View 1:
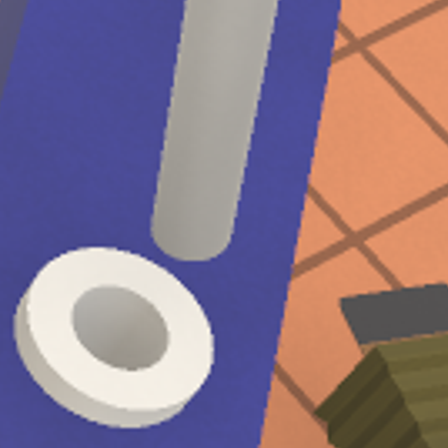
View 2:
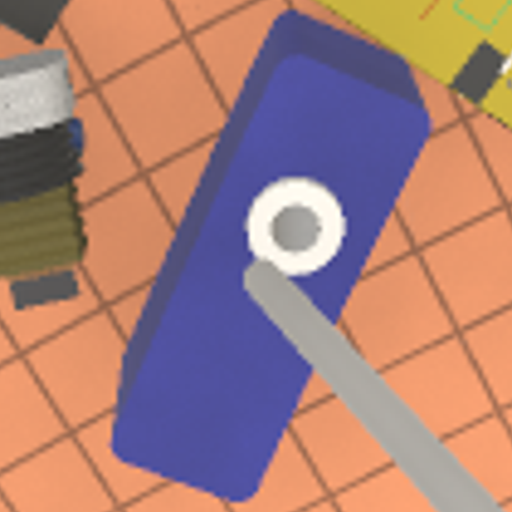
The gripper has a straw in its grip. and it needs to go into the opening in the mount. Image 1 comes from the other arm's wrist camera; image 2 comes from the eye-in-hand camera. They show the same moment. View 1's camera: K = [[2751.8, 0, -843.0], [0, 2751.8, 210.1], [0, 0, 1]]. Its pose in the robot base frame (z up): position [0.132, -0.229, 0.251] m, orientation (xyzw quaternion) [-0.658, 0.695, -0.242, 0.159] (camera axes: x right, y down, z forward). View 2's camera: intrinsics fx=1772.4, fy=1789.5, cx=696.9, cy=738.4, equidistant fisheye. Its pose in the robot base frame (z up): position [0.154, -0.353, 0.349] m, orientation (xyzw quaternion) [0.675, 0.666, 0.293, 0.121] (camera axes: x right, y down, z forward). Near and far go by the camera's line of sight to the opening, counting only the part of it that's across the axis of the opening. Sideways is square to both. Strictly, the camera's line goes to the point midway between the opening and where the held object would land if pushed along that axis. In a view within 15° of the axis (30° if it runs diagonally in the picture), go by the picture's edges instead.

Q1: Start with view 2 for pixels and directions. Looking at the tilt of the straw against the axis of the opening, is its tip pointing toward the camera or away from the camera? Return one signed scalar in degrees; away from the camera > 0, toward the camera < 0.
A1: -4
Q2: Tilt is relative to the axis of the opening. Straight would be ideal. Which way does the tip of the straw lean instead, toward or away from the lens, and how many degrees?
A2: Toward the lens, 4°
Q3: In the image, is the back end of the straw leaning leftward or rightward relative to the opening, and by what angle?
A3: Rightward, 17°
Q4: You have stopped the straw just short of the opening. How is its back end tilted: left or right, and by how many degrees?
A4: Right, 17°
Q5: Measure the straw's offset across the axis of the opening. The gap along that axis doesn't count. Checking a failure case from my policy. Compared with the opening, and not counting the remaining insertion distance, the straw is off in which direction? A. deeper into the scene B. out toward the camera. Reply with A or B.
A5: A
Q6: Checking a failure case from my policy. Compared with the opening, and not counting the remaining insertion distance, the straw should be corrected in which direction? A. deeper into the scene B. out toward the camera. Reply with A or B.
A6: B
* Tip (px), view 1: (191, 229)
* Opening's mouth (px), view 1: (120, 327)
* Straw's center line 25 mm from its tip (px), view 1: (220, 63)
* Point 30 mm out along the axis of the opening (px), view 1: (262, 140)
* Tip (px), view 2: (261, 277)
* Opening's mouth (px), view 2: (295, 228)
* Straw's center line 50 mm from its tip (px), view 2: (363, 391)
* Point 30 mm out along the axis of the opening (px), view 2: (301, 285)
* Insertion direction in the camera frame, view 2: [-0.23, -0.55, 0.80]
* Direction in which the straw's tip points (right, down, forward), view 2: [-0.51, -0.55, 0.67]
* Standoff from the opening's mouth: 5.8 mm
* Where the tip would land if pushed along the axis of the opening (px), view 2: (261, 266)
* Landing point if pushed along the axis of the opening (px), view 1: (165, 263)
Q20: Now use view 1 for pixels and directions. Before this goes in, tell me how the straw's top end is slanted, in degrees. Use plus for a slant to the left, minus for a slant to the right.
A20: +14°
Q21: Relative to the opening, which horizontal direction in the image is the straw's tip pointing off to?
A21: Right
